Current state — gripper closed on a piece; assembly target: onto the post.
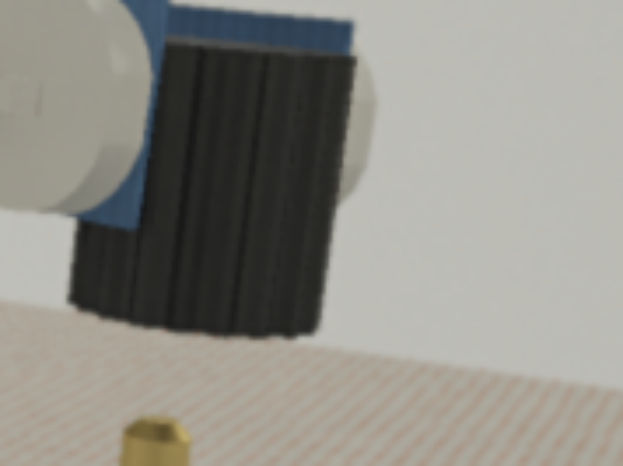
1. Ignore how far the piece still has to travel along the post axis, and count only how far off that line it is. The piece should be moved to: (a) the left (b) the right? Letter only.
a
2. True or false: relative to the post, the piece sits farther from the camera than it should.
True
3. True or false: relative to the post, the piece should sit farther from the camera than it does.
False
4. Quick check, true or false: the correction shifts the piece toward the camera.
True
